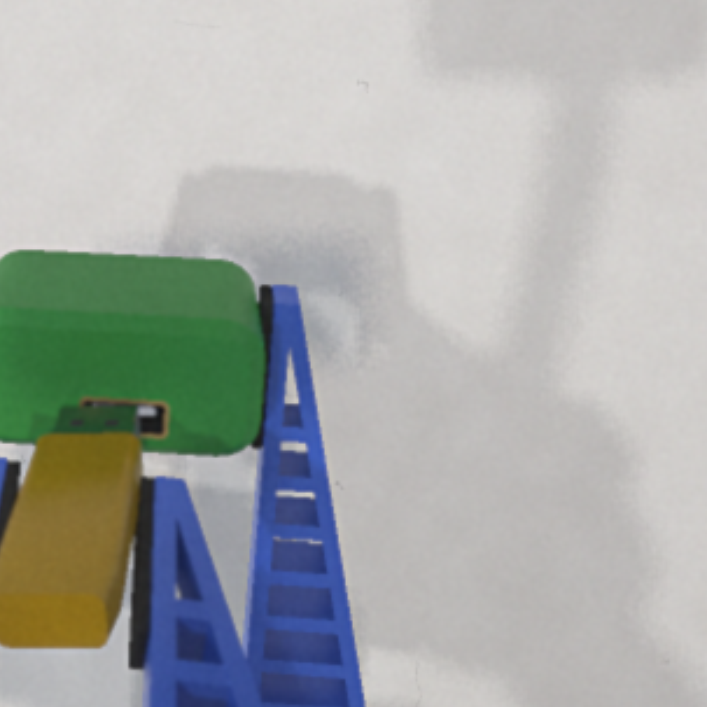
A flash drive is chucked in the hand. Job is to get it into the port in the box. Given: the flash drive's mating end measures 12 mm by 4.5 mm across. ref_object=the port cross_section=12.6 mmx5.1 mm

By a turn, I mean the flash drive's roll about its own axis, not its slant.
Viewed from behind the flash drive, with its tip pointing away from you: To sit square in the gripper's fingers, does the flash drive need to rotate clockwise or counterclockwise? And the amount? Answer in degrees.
clockwise, 11 degrees
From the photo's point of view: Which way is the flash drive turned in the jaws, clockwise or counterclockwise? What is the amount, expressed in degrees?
counterclockwise, 11 degrees
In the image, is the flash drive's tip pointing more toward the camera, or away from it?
away
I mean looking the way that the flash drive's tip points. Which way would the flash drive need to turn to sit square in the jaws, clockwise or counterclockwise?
clockwise
